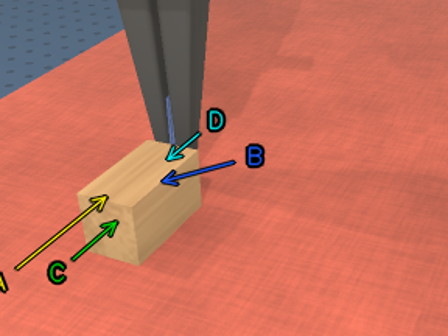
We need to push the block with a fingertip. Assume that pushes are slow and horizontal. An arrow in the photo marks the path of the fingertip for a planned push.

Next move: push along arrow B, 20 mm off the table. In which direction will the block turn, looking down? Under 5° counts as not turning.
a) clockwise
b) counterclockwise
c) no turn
b
